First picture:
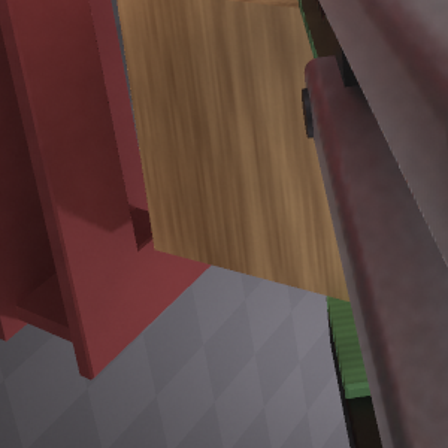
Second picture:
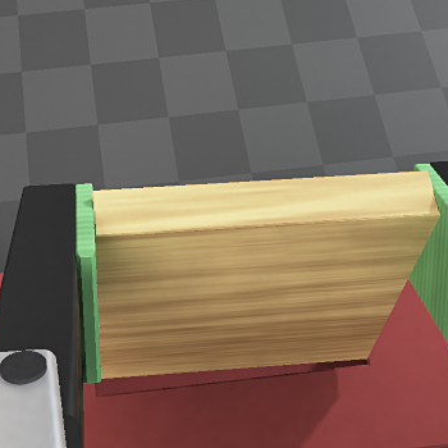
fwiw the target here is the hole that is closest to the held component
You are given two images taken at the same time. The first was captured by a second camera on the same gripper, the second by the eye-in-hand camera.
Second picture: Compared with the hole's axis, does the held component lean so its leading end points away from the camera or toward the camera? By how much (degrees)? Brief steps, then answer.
If it were straight, the held component would be seen about 17° from end-on
It's seen about 22° from end-on
Its back end leans 22 - 17 = 5° away from the camera, so its leading end points toward the camera
So: toward, 5°
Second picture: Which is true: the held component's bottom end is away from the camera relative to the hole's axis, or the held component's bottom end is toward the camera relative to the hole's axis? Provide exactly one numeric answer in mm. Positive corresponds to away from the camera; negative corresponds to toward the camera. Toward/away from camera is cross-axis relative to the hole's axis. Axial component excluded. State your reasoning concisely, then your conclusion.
The second picture: leading end at [233, 349], hole at [230, 354]
The first picture: leading end at [147, 114], hole at [132, 110]
Let g be the gap along the axis, d the offset away from the second picture's camera, and s the offset to the right in the second picture
s ≈ 0.1 mm
In the second picture it looks 0.9 mm out along the axis: 0.29 g + 0.96 d = 0.9
In the first picture it looks 2.6 mm out along the axis: 0.76 g + 0.64 d + 0.12 s = 2.6
Solving: g = 3.5 mm, d = -0.1 mm
So: -0.1
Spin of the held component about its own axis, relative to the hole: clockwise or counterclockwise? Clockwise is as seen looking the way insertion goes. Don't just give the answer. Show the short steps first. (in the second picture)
Across its leading end, its midline runs from [100, 359] to [362, 340]
Matched to the hole, that would run from [100, 364] to [361, 335]
So it's rolled about 2° clockwise
So: clockwise
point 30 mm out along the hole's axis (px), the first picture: [282, 145]
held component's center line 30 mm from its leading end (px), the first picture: [310, 144]
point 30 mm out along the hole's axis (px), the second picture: [247, 297]
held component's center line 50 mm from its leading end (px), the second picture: [264, 210]
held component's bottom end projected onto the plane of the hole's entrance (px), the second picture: [231, 355]
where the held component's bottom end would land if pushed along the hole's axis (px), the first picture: [131, 110]
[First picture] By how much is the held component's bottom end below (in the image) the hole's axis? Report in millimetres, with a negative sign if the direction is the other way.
0.1
